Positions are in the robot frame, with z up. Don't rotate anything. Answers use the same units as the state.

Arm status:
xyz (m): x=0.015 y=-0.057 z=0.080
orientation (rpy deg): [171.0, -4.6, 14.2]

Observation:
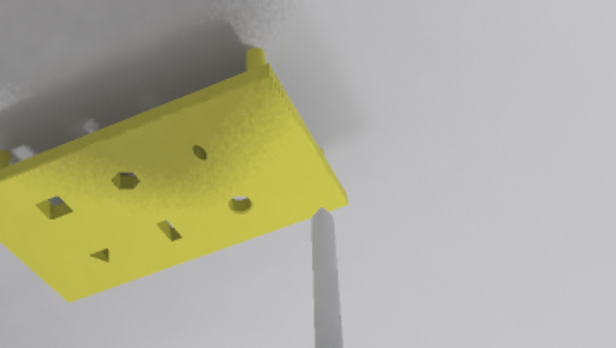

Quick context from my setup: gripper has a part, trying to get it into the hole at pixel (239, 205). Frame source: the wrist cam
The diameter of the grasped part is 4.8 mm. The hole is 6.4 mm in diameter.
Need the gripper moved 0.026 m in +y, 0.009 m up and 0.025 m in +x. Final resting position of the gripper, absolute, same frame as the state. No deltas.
x=0.040 y=-0.031 z=0.089
